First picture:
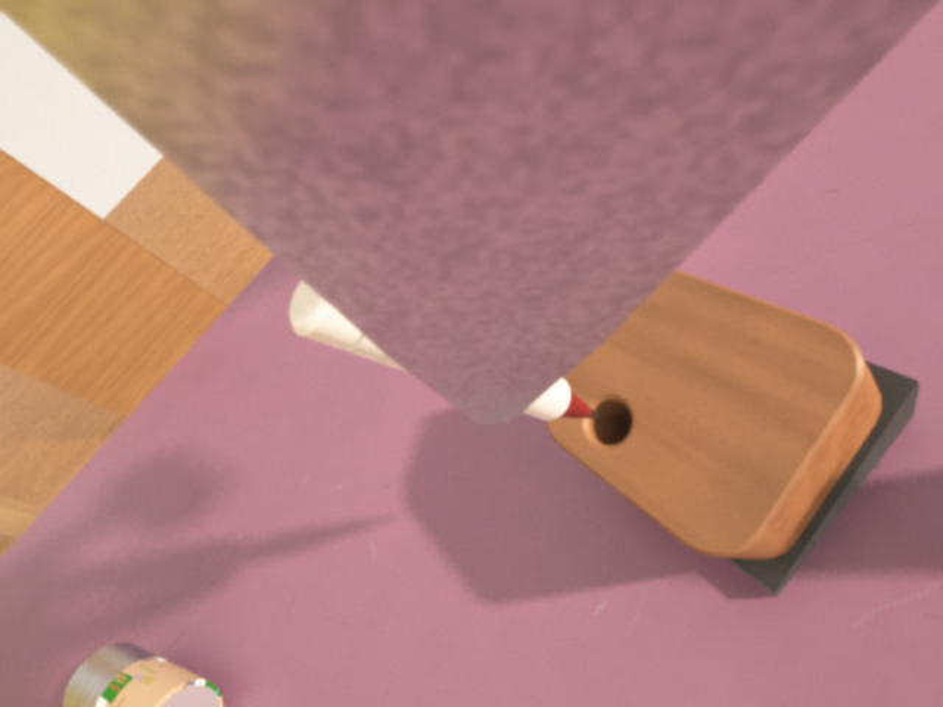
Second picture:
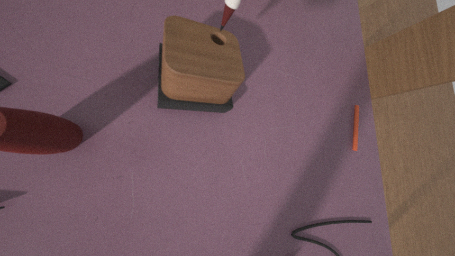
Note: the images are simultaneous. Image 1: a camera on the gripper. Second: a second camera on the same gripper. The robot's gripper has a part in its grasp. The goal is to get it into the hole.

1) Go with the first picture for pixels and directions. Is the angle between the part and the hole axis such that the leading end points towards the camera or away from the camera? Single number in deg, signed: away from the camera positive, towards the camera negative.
0

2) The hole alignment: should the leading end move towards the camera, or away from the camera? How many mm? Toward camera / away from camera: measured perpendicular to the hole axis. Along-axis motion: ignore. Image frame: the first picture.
1 mm away

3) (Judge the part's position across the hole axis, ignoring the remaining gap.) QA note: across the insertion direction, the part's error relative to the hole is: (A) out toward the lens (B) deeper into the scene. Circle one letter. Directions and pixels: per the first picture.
A
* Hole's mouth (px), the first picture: [607, 421]
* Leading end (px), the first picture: [597, 416]
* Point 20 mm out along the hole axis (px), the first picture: [568, 405]
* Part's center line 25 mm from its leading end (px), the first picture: [543, 394]
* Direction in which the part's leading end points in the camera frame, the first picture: [0.66, 0.29, 0.70]
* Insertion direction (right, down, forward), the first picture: [0.66, 0.29, 0.69]
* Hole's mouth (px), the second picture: [218, 38]
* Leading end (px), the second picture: [220, 30]
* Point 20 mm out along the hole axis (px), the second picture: [227, 16]
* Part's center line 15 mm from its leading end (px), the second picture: [227, 13]
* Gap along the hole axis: 8 mm
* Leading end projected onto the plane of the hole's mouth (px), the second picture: [217, 38]
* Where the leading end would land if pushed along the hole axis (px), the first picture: [610, 422]
